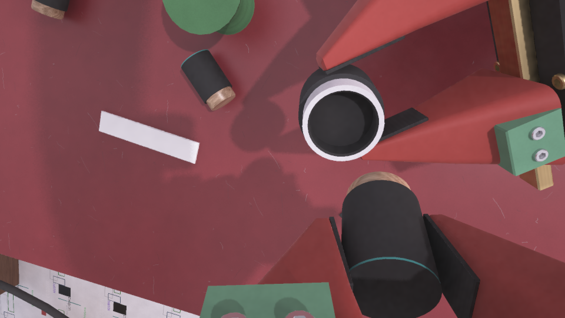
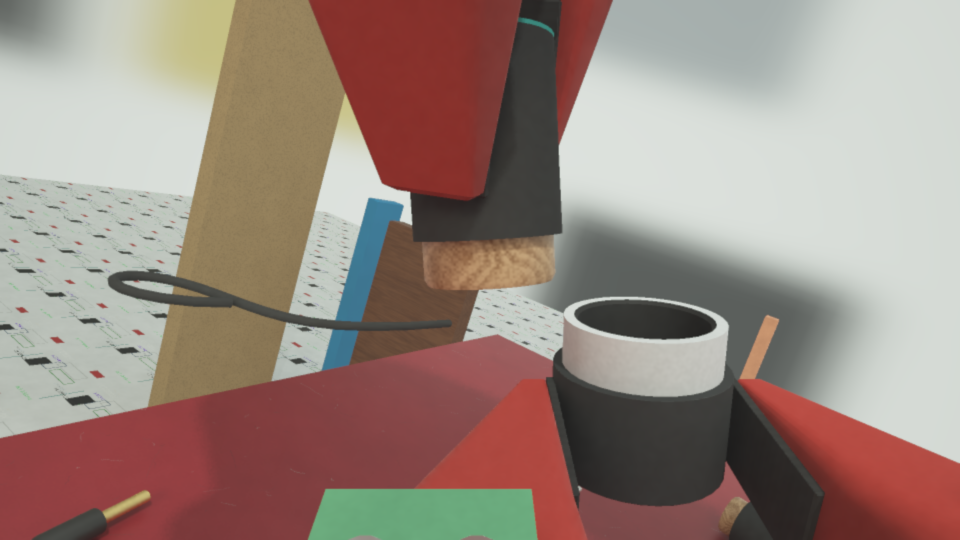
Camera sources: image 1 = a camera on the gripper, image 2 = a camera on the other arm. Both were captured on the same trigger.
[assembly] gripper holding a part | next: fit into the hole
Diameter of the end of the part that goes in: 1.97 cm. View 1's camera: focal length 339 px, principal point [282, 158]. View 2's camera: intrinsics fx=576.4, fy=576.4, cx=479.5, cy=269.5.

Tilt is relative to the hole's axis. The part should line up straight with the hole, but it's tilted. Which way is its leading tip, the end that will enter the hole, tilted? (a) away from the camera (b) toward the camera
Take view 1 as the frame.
b

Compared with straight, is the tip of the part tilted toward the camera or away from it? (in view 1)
The tip is tilted 4° toward the camera.

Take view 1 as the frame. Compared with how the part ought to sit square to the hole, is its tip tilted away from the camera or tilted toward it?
Toward it

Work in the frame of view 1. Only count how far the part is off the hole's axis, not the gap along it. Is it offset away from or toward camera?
Away

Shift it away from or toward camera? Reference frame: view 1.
Toward

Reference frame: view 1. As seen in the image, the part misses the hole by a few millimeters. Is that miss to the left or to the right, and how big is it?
To the right, 4 mm

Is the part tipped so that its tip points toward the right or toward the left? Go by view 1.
Its tip points toward the right.
